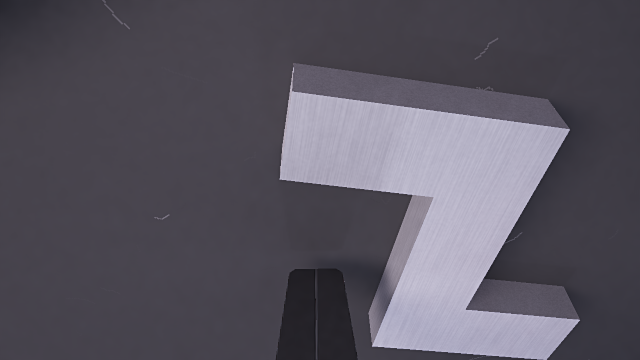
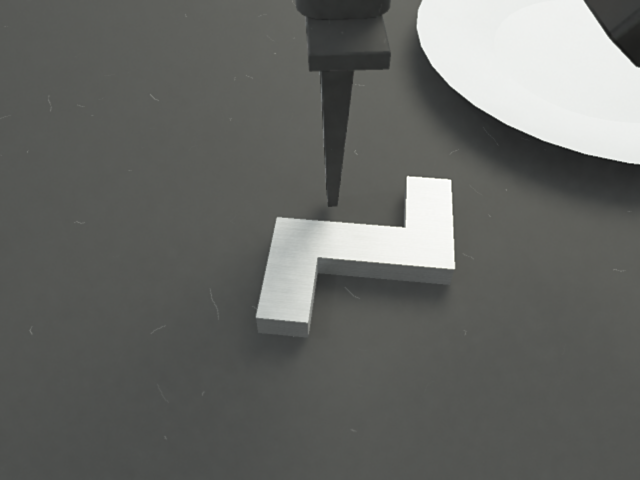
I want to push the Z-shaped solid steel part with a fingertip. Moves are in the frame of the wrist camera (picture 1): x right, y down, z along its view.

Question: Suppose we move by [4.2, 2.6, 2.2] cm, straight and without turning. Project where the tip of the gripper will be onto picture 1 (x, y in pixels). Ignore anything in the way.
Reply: [455, 345]

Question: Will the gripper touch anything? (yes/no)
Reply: yes
